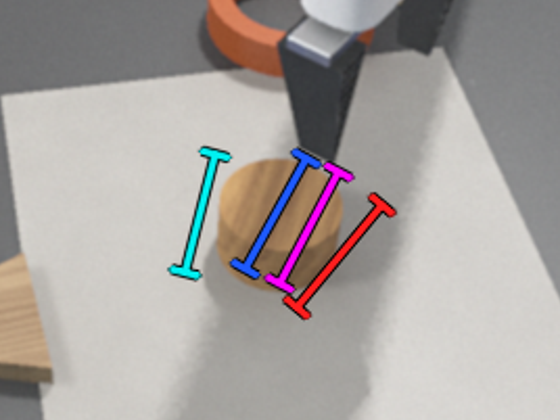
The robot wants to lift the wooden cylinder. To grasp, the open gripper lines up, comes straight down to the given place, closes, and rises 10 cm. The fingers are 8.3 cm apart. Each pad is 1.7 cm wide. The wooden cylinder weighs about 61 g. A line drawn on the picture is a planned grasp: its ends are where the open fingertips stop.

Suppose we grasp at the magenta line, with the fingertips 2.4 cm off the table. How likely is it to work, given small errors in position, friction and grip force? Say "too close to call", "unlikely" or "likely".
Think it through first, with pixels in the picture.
Open fingertips: (279, 283) and (338, 171)
Way in: clear.
The fingers overlap it by 0.9 cm from their tips.
Width at the pads: 6.0 cm
Once gripped, the pads press on it about 15° from head-on.
Weight: about 61 g
Center of mass: (278, 224), 1.6 cm horizontally from the middle of where it's gripped
The pads can hold that.
Answer: likely
